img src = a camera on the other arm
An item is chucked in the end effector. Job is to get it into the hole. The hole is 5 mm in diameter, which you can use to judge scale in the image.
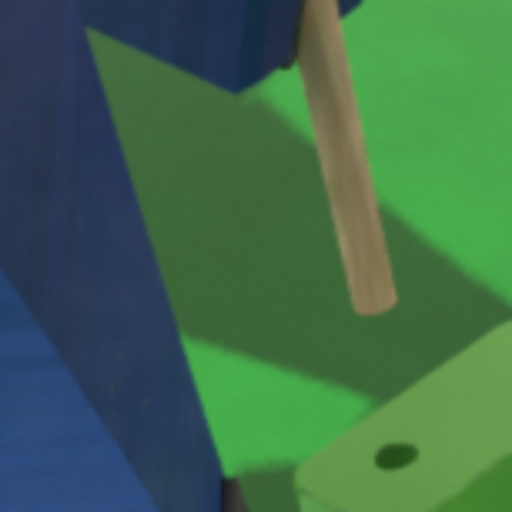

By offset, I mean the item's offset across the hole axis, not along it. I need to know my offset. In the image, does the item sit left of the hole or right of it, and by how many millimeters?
Right of it, 1.3 mm

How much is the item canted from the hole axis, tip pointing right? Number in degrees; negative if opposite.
0.2

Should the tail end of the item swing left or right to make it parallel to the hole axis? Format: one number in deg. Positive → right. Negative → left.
0.2
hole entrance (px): (395, 455)
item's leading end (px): (375, 303)
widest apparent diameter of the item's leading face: 43 px
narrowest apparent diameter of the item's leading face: 20 px
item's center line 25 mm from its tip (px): (316, 33)
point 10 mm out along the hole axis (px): (377, 376)
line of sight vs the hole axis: 56.5°
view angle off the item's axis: 63.3°
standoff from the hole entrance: 18.0 mm
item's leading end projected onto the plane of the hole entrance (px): (407, 452)
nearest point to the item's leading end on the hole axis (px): (362, 306)
